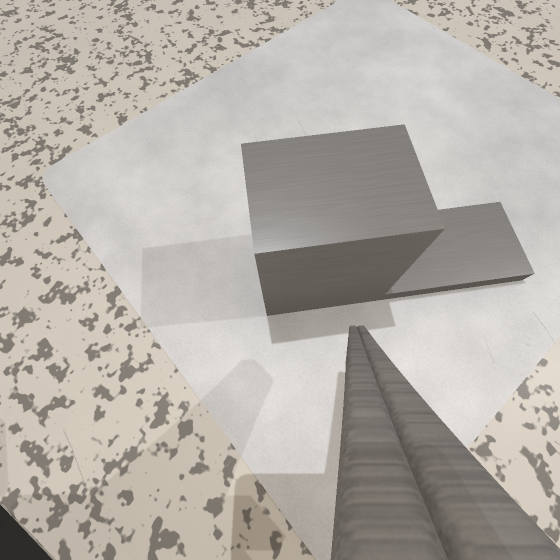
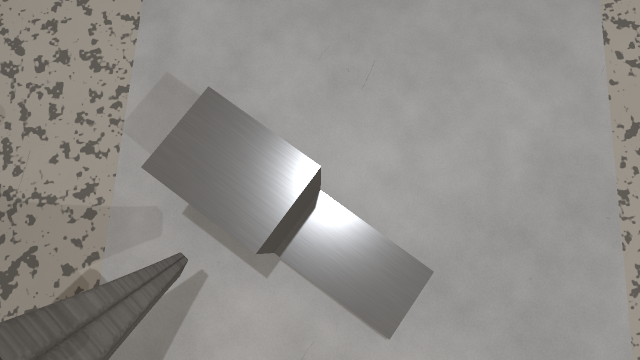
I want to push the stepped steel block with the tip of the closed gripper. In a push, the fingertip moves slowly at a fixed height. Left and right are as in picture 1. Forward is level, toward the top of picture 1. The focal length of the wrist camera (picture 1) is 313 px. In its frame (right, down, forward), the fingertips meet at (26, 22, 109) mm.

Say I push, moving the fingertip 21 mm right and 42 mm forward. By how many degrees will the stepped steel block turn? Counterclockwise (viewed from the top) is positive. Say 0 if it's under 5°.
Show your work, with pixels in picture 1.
The push goes from (354, 343) to (398, 237).
In picture 1, it goes mostly up.
The center of mass is at (344, 239). Projected to the push's height, it's at (349, 224).
The push's line passes right of the center of mass.
Pushing up, right of the center of mass, turns it counterclockwise.
Answer: 22
